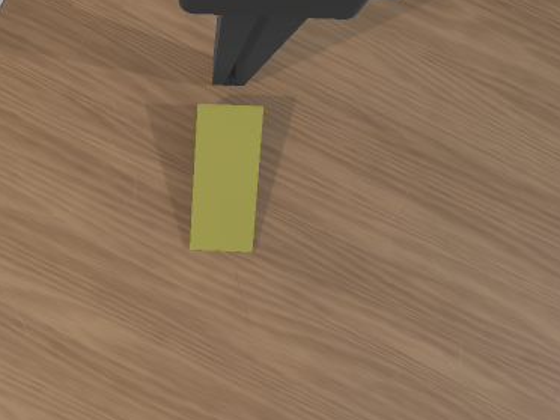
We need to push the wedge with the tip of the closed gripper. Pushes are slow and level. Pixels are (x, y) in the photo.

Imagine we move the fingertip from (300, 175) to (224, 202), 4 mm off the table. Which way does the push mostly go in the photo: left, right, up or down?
left

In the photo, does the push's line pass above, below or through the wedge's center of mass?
Below it

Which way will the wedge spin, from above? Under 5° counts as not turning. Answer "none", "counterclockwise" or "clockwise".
clockwise
